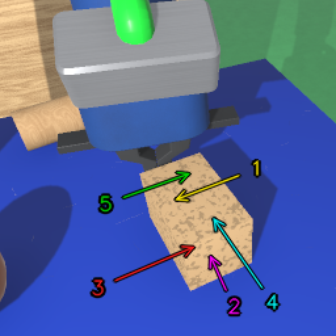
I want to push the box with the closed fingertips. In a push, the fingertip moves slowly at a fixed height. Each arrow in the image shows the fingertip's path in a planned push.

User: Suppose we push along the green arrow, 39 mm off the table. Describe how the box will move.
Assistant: It slides, and turns clockwise by about 45° (seen from above).
